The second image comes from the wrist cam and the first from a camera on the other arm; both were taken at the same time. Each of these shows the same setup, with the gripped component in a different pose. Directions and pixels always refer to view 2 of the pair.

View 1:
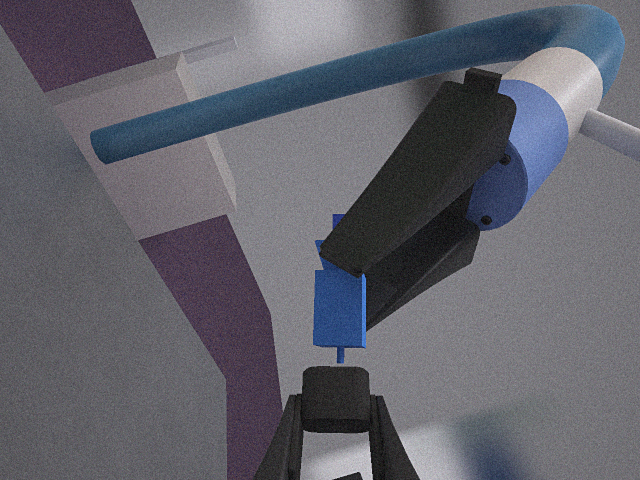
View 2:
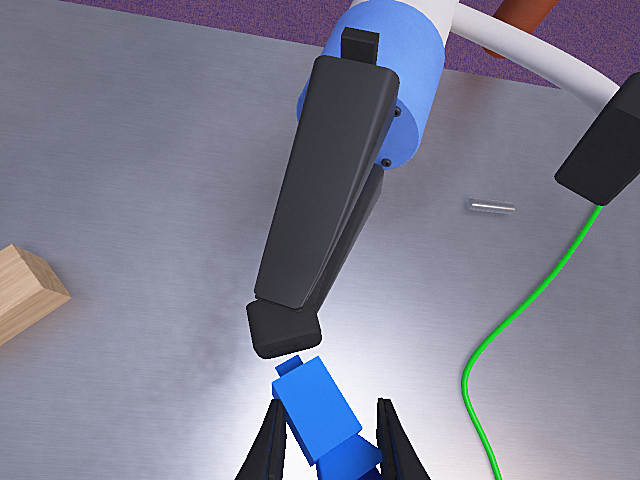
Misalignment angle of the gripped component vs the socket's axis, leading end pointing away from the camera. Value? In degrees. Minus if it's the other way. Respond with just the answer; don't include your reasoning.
2

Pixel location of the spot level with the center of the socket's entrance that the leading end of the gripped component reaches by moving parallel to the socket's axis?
[283, 347]

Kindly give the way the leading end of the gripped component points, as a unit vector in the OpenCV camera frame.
[-0.52, -0.73, 0.44]

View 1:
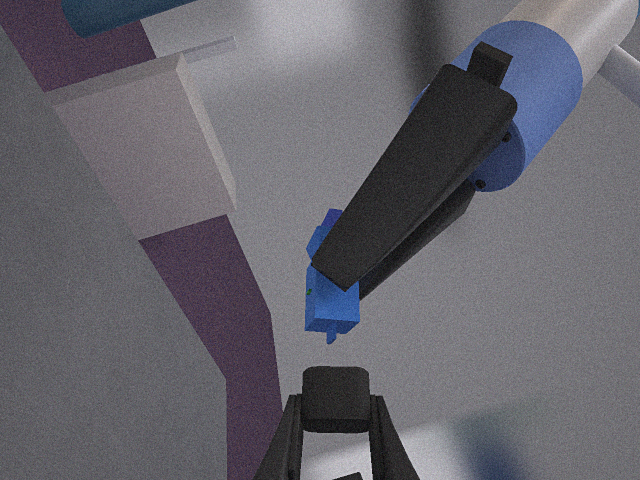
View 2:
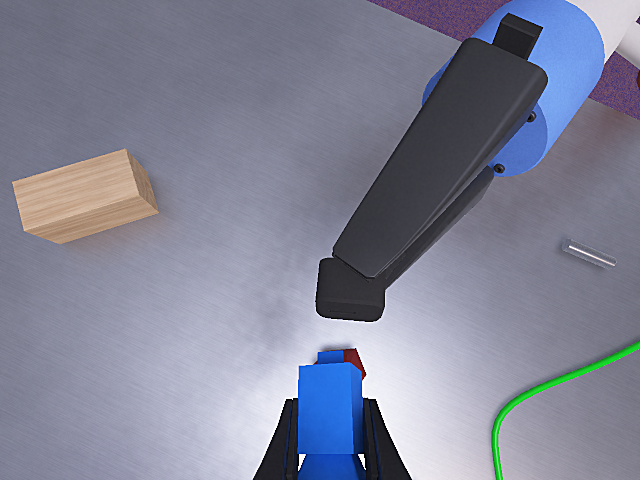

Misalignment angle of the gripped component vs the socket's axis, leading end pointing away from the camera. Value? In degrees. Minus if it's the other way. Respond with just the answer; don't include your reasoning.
0

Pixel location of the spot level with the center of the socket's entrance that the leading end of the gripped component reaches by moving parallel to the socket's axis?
[334, 312]

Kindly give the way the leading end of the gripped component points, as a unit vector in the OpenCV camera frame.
[0.00, -0.89, 0.45]

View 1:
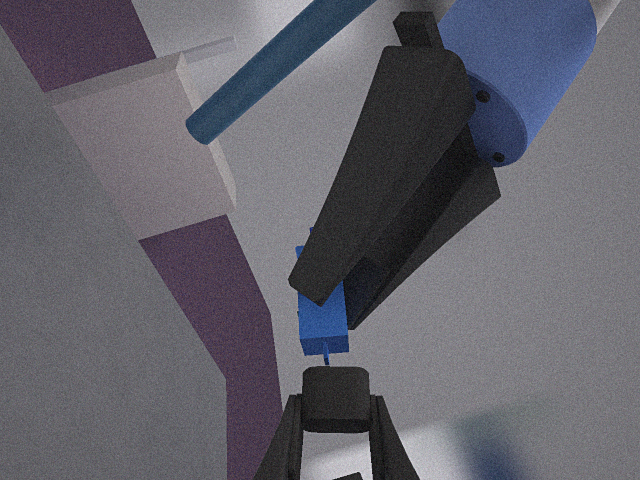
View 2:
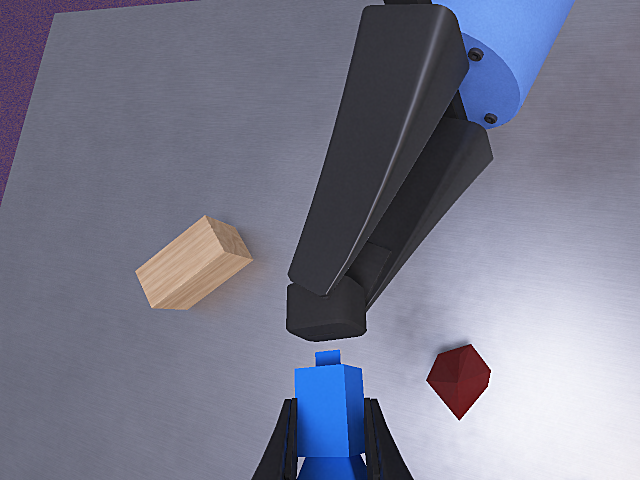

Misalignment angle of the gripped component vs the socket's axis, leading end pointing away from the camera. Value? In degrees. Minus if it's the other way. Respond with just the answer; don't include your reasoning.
-4

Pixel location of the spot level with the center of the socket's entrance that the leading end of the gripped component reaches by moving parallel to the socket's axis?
[327, 335]

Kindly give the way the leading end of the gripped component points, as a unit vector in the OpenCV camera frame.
[-0.04, -0.92, 0.38]

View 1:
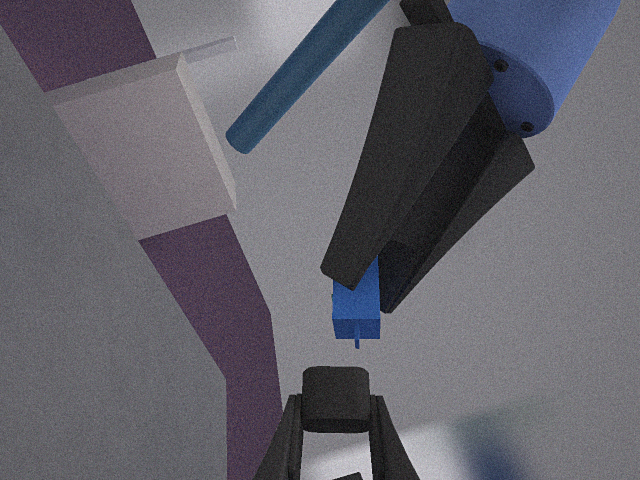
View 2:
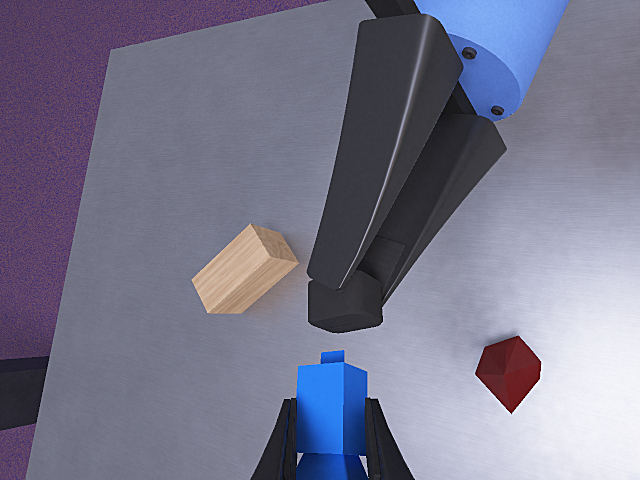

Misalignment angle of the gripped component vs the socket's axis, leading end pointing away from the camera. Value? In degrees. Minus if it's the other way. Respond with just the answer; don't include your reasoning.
0

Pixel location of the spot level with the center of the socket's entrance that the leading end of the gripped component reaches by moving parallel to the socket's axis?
[332, 319]

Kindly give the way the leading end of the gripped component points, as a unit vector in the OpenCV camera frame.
[0.04, -0.89, 0.46]

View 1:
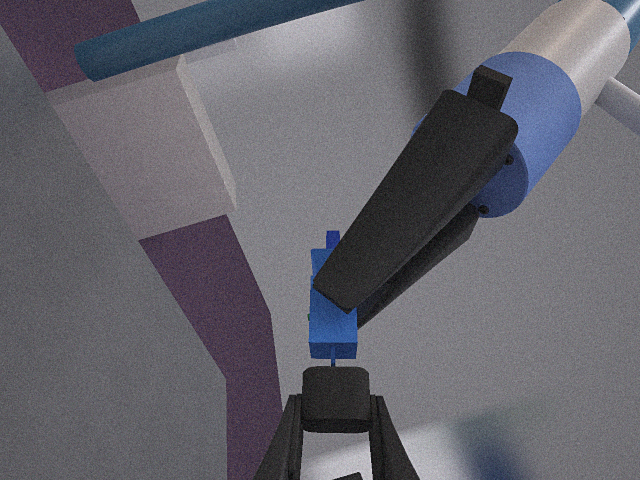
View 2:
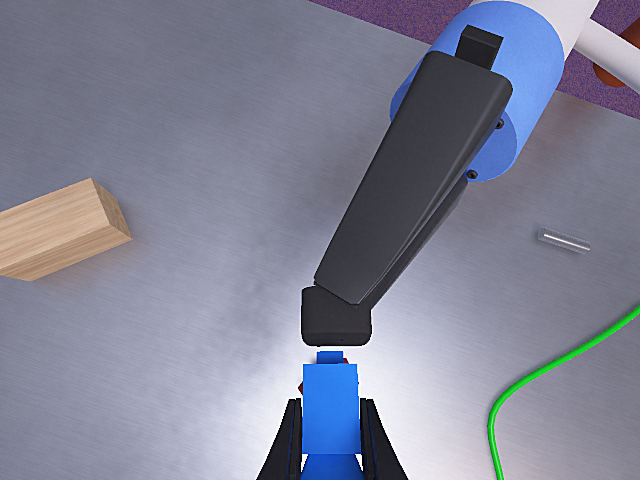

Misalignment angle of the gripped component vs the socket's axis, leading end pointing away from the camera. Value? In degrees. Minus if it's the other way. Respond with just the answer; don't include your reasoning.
0

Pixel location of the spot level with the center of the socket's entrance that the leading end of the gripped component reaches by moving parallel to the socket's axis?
[329, 340]

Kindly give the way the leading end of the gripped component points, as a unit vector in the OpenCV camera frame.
[0.00, -0.89, 0.45]

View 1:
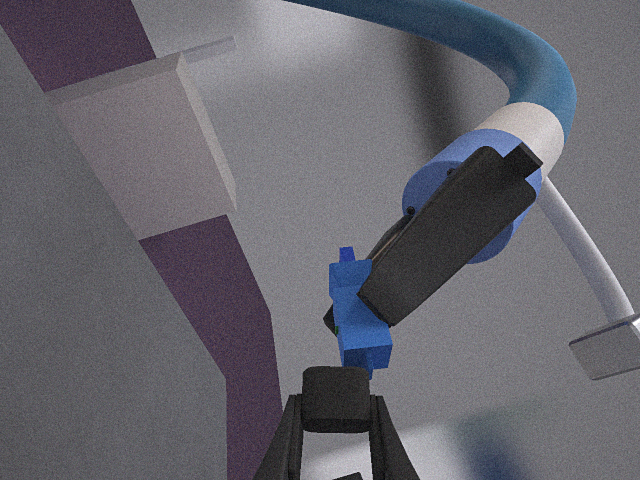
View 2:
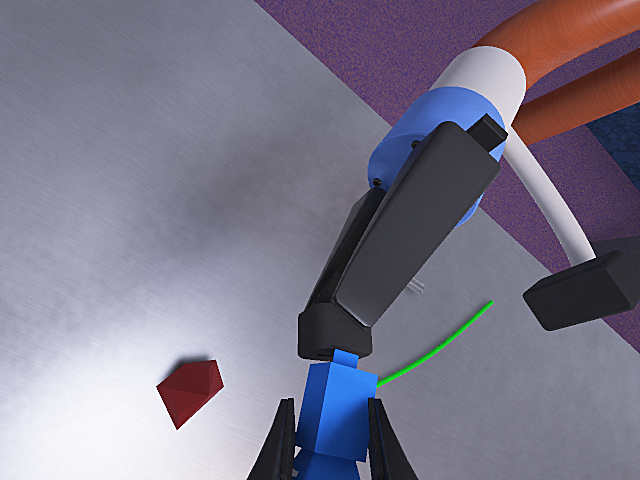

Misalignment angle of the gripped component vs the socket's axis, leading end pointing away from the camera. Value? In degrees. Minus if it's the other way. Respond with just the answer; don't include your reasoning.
-3

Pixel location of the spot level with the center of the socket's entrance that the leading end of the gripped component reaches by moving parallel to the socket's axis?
[345, 348]

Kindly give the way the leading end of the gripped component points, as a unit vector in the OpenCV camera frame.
[0.20, -0.90, 0.39]
